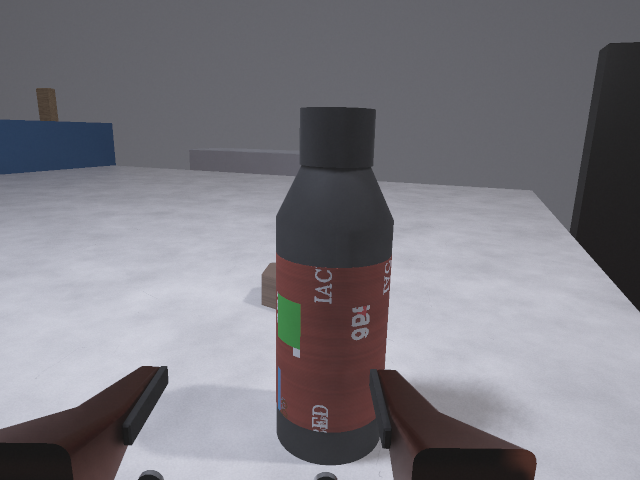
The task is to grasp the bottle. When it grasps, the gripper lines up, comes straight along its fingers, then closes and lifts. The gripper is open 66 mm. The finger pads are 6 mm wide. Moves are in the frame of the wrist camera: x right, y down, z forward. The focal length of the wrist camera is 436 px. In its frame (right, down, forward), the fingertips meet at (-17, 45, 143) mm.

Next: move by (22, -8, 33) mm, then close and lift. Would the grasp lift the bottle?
Yes.

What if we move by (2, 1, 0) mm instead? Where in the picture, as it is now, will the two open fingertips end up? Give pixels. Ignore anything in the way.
(175, 375) and (376, 378)

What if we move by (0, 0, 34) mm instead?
(197, 348) and (360, 350)
